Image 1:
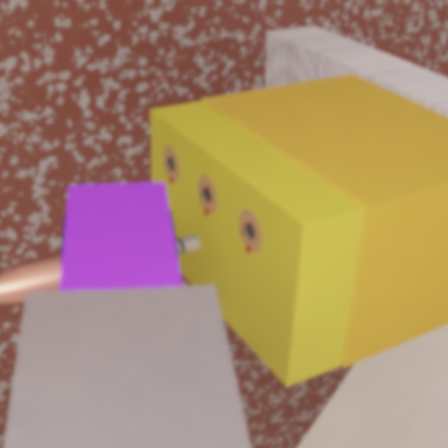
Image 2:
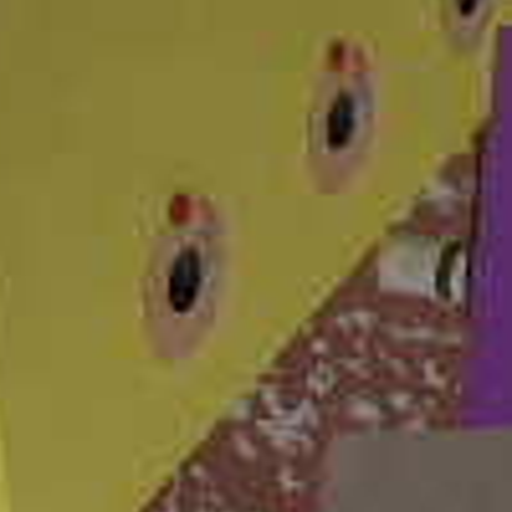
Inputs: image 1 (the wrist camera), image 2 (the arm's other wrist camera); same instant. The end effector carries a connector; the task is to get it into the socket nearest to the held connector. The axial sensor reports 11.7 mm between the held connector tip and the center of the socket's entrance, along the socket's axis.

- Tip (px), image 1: (198, 241)
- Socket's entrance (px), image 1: (250, 230)
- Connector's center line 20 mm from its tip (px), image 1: (116, 261)
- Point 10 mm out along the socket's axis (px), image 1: (211, 240)
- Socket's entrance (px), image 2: (185, 279)
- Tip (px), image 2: (384, 258)
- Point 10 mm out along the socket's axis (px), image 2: (335, 305)
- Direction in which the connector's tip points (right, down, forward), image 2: [-0.93, -0.12, 0.34]
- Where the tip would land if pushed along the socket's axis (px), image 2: (209, 229)
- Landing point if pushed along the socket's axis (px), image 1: (242, 230)

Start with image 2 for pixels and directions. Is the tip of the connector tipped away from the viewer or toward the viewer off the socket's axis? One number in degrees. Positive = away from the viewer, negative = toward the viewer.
1

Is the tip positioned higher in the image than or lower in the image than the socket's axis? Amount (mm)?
Higher, 3 mm

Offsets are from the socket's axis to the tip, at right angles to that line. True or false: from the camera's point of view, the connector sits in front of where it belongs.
False
